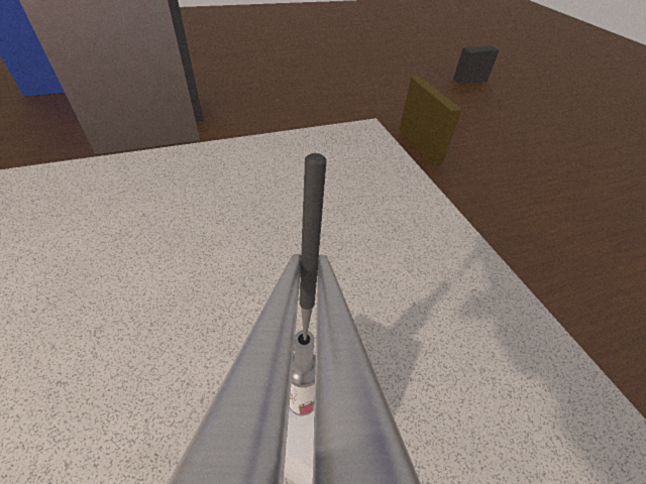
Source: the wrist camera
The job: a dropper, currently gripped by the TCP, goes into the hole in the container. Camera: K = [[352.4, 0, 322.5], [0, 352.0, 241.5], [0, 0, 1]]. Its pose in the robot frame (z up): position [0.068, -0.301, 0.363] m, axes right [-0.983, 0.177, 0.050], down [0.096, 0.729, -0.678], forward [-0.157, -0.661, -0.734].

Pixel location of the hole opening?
(304, 339)
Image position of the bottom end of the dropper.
(304, 339)
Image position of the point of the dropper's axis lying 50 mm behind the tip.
(308, 272)
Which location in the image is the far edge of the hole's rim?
(304, 333)
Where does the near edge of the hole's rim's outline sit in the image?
(303, 345)
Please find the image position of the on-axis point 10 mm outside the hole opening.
(304, 330)
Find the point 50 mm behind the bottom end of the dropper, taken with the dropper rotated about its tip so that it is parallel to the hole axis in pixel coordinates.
(306, 282)
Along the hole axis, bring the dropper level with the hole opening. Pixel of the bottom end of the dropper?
(304, 344)
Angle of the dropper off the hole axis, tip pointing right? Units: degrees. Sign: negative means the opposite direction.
-1
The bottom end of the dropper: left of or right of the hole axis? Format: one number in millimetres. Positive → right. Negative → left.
0
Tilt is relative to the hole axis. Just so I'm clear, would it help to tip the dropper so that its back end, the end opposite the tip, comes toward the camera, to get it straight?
Yes
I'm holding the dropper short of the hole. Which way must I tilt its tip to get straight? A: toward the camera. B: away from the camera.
B
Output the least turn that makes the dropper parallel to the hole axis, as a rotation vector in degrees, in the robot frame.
[-6, 2, 0]
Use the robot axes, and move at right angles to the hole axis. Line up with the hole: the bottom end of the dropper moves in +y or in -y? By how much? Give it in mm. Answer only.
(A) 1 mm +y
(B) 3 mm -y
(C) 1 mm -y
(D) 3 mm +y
B
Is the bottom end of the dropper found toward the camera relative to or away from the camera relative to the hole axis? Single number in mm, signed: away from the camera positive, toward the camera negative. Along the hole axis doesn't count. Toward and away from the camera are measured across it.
-3
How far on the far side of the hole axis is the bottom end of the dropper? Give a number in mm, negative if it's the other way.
-3
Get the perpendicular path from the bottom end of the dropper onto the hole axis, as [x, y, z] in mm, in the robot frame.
[0.0, -2.9, 0.0]
